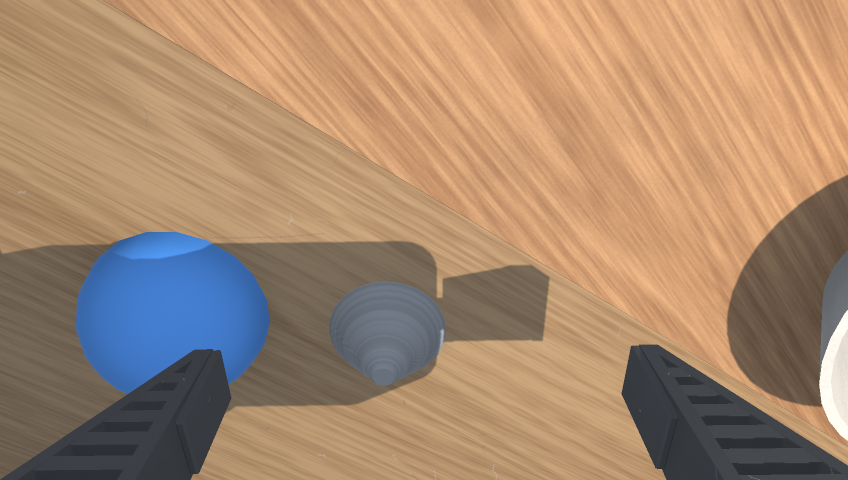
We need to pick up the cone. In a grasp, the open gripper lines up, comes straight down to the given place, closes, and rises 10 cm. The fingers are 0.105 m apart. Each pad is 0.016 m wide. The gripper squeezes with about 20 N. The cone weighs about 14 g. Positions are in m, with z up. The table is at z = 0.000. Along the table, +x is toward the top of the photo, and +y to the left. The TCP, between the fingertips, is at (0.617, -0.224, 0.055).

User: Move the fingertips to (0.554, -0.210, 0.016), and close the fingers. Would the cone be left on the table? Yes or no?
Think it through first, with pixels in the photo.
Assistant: Open fingertips: (251, 432) and (527, 429)
Their height above the table: 0.016 m
Way in: clear.
Between the pads: nothing. They close 0.016 m to the side of it.
Answer: Yes

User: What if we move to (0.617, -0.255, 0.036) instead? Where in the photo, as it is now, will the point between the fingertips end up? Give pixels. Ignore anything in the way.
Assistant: (530, 328)

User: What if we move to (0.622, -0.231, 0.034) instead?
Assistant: (450, 308)

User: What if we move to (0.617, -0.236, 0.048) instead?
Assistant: (469, 354)

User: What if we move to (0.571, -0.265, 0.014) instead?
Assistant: (536, 392)
